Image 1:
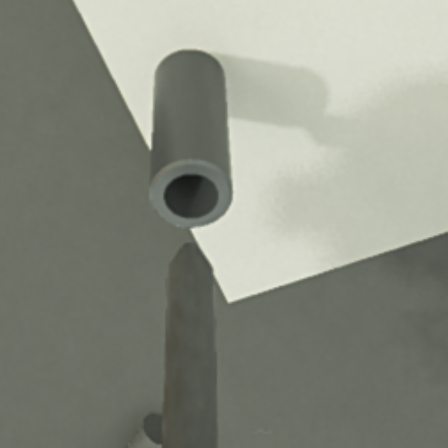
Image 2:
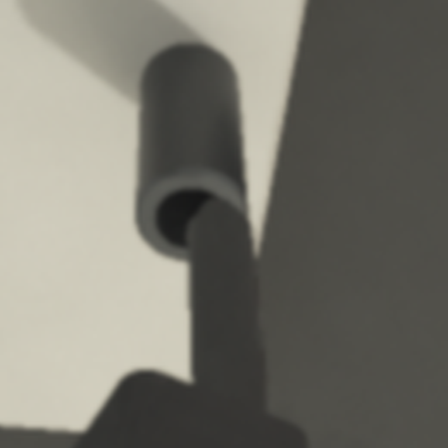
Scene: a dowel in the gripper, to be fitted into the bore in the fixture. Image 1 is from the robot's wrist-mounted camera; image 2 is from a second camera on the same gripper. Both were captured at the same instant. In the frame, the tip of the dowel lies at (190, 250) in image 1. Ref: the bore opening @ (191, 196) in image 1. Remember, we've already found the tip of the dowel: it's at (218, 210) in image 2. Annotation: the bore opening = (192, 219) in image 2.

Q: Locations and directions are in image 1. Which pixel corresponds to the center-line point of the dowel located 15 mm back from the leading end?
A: (190, 359)
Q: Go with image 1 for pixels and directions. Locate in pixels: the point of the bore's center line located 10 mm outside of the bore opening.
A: (192, 259)
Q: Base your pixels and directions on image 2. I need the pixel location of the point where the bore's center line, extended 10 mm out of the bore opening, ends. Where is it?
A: (193, 288)
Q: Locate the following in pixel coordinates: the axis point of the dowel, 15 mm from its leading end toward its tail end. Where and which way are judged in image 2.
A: (225, 323)
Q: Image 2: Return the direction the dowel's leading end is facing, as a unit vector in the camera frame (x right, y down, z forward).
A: [-0.04, -0.68, 0.73]
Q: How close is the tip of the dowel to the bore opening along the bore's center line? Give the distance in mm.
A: 4.1 mm
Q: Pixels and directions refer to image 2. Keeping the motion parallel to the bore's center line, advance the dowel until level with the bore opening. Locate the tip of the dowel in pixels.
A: (217, 183)
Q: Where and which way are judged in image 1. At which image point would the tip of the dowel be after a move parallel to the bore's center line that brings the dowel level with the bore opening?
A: (190, 225)
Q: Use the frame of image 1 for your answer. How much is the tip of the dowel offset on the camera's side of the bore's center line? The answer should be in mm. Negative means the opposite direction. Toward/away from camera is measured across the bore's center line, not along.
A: -4.4
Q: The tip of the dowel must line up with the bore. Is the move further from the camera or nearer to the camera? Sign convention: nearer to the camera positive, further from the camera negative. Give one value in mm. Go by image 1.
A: +4.4
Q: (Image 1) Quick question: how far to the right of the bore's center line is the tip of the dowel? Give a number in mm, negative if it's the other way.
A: -0.2
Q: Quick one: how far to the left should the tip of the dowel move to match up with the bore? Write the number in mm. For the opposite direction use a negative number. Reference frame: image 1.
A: -0.2
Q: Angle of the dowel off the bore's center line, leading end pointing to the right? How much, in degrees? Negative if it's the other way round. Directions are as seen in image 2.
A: -0.5
